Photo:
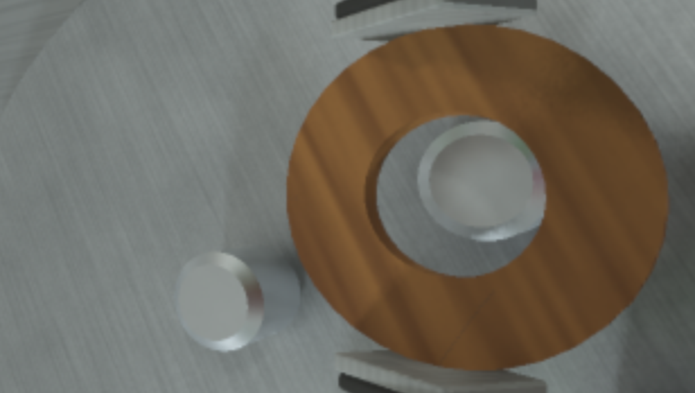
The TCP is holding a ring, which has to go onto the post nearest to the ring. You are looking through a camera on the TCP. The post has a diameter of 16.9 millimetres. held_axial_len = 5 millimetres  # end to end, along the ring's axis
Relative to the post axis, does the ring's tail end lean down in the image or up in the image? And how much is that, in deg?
3 degrees up
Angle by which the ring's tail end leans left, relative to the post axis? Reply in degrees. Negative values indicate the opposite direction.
+3
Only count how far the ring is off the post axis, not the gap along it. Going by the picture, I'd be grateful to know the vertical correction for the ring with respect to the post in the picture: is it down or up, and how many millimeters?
Up, 1.8 mm
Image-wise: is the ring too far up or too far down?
Too far down
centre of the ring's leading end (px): (458, 195)
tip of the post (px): (479, 180)
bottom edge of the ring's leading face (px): (459, 363)
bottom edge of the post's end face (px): (480, 227)
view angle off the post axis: 10 degrees
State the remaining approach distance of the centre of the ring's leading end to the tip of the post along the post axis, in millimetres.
Can't tell exactly when looking along the axis: roughly 8 to 22 mm. A side view would settle it.
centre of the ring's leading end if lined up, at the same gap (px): (462, 181)
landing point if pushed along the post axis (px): (476, 193)
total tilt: 4 degrees
